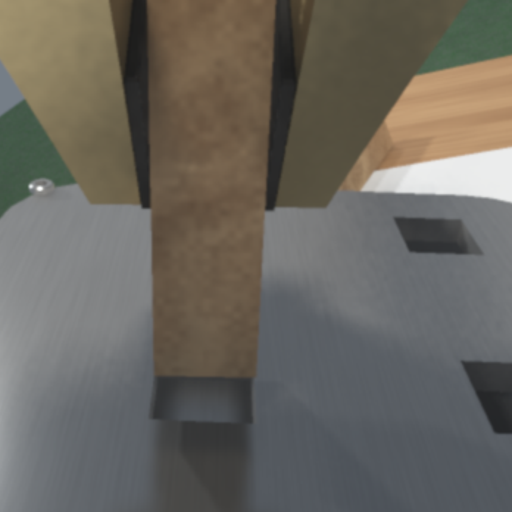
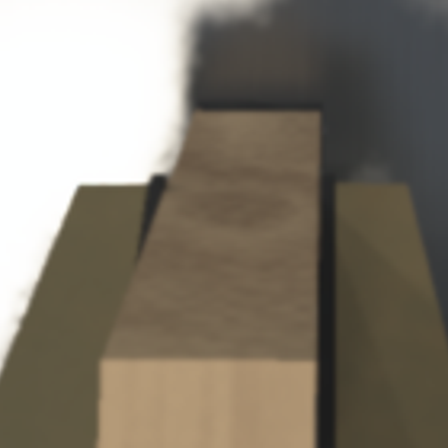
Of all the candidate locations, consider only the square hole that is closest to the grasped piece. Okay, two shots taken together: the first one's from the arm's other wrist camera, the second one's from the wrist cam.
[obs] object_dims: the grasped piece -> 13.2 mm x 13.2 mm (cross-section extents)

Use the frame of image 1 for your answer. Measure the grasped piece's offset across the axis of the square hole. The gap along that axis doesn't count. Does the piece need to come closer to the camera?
Yes.
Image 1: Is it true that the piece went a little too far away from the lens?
Yes
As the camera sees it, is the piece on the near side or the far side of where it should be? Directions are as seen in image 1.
the far side
